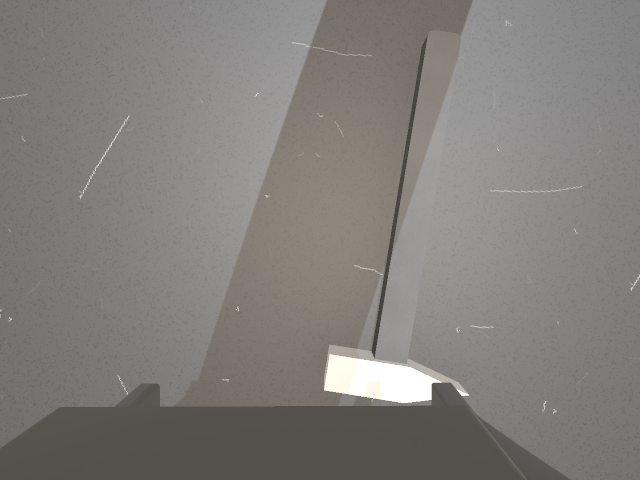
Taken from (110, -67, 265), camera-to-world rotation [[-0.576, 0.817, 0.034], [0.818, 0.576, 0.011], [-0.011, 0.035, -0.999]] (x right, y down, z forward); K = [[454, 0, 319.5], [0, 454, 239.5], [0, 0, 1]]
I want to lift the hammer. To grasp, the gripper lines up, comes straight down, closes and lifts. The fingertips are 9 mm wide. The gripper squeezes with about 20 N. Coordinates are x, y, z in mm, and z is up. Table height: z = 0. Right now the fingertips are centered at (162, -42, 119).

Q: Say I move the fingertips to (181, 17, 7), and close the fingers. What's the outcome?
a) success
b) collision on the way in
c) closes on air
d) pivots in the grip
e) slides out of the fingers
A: c
